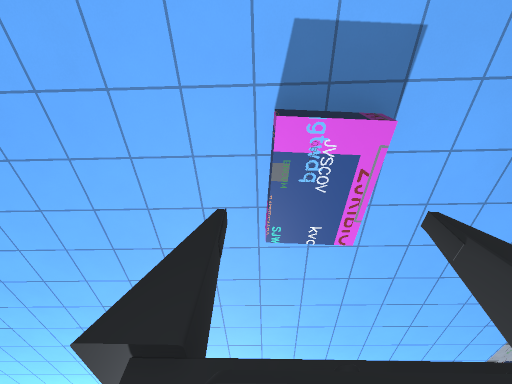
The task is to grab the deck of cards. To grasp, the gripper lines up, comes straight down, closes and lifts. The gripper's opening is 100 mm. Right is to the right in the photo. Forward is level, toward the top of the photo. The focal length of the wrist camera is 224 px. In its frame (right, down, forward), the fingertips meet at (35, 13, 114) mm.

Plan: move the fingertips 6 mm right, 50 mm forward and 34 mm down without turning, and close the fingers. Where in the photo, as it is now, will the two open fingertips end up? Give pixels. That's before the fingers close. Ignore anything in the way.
(239, 100) and (430, 102)

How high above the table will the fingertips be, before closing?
13 mm

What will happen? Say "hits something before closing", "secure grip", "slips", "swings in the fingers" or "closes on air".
closes on air

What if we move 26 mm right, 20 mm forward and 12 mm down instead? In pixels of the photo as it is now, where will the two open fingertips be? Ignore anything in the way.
(278, 170) and (475, 173)

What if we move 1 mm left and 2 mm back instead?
(224, 219) and (419, 222)

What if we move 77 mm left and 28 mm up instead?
(29, 257) and (276, 260)
